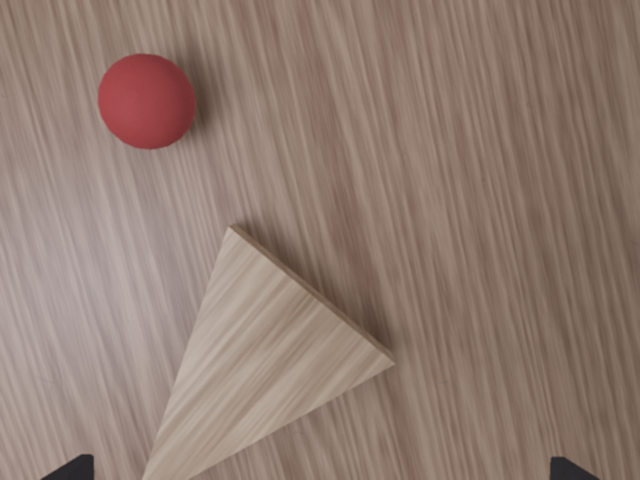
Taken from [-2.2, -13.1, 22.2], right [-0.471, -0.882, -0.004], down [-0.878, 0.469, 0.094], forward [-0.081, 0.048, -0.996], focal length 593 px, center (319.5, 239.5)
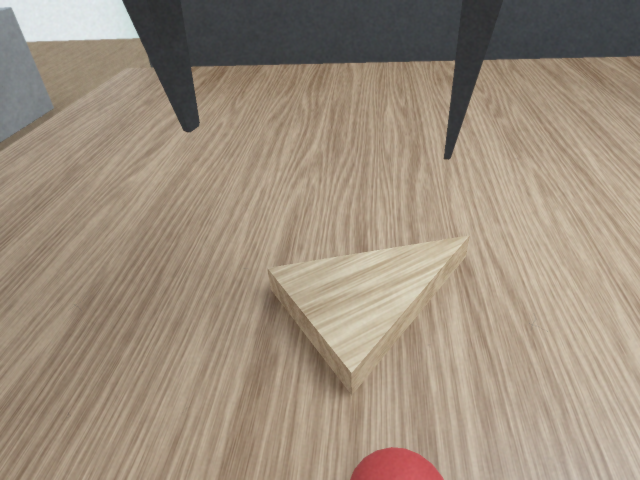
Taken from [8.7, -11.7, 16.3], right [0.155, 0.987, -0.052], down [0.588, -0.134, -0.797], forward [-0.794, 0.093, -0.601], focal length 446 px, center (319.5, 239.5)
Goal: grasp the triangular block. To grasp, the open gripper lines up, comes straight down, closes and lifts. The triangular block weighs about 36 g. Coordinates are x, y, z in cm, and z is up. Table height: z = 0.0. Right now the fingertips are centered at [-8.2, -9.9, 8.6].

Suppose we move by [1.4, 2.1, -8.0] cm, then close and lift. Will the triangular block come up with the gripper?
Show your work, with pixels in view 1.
Open fingertips: [109, 360] and [400, 361]
Their height above the table: 0.6 cm
Way in: clear.
The fingers overlap it by 0.9 cm from their tips.
Width at the pads: 7.8 cm
Once gripped, the pads press on it about 10° from head-on.
Weight: about 36 g
Center of mass: [253, 362], 1.3 cm horizontally from the middle of where it's gripped
The pads can hold that.
Answer: Yes.

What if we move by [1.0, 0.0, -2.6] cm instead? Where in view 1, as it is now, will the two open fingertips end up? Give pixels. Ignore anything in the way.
[113, 396] and [499, 398]

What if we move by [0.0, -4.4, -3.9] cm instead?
[269, 342] and [631, 344]

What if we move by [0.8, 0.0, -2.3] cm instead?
[111, 405] and [504, 406]

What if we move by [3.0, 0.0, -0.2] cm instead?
[34, 358] and [489, 360]

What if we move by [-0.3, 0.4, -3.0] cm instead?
[129, 435] and [503, 437]

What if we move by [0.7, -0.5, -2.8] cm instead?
[135, 394] and [517, 395]
